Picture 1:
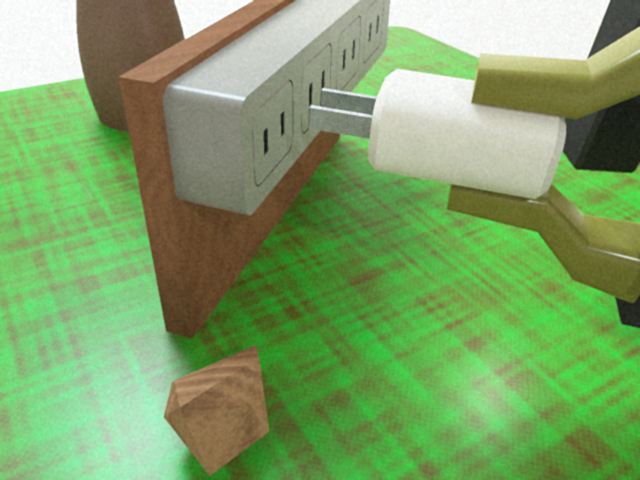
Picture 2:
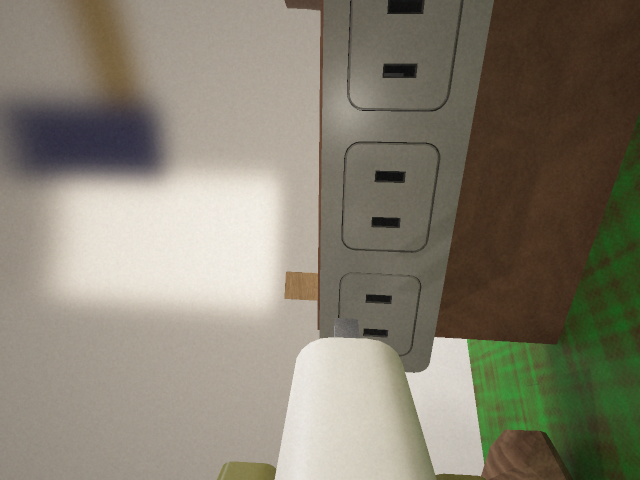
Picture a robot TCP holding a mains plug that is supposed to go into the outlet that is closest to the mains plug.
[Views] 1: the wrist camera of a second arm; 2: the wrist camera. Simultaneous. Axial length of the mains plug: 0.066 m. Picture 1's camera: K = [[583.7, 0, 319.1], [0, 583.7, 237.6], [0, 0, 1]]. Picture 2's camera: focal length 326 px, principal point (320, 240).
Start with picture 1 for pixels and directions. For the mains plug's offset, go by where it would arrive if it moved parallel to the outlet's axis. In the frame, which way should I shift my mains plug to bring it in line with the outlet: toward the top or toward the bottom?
bottom

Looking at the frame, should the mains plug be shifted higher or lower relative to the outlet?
Lower

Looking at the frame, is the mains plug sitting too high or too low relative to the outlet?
Too high

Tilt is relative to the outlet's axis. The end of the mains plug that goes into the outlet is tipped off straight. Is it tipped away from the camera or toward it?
toward

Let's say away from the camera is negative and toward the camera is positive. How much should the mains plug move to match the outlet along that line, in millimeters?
-4.2 mm

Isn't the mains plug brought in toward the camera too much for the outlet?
Yes
